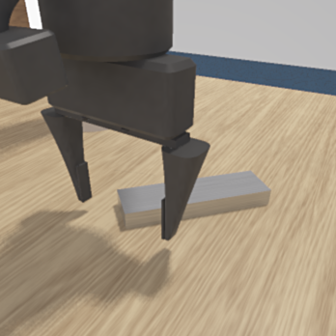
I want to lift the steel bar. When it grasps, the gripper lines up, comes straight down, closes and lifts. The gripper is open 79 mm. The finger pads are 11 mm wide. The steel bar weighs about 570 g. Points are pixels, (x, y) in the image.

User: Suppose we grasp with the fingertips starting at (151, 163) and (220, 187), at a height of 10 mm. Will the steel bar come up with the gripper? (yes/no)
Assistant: no
